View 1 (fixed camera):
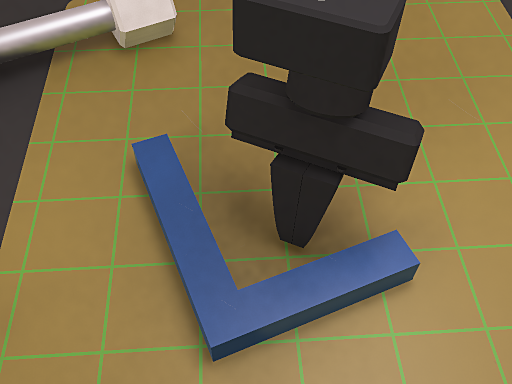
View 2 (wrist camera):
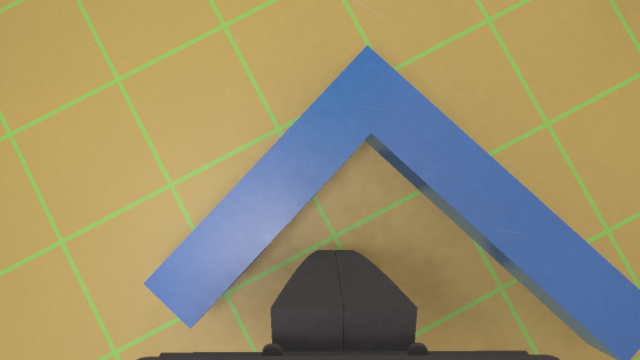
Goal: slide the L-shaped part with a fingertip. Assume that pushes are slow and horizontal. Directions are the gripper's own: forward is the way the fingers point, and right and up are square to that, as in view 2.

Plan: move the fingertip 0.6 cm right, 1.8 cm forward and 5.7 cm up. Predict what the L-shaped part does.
It slides, and turns clockwise by about 20° (seen from above).

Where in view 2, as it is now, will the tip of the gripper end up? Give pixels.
[346, 116]

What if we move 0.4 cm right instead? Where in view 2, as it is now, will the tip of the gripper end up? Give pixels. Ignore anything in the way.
[345, 264]

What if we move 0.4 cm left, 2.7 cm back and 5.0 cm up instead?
[324, 156]
